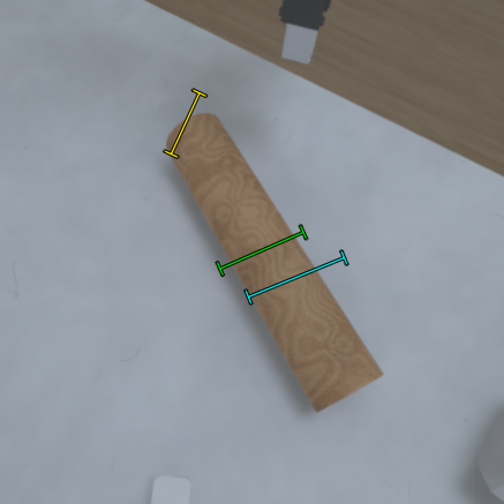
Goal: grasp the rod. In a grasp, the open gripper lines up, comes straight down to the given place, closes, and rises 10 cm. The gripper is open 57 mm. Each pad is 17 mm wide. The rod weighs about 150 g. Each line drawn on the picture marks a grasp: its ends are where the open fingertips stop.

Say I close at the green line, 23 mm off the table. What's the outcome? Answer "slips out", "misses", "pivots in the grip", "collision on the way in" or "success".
success
